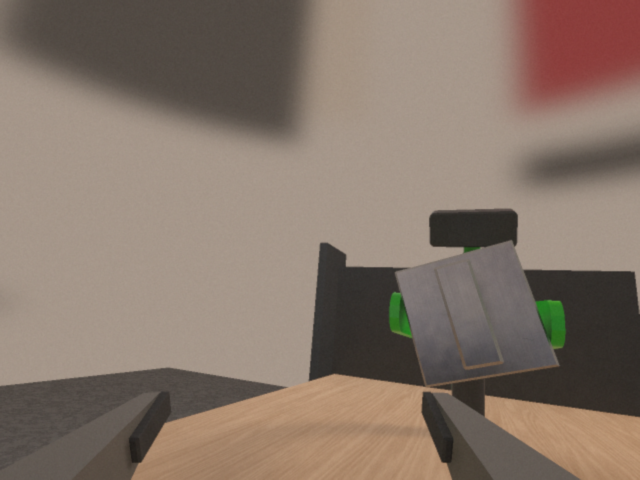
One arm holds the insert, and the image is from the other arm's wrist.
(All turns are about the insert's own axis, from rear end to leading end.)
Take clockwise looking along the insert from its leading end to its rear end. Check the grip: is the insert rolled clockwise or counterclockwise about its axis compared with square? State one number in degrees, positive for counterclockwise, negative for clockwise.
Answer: 17
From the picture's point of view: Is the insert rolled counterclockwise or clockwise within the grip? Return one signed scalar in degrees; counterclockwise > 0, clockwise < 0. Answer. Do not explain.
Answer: 17
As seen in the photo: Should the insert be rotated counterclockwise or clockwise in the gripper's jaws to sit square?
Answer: Clockwise
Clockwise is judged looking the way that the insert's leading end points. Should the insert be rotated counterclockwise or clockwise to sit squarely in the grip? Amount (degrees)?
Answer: 17° counterclockwise
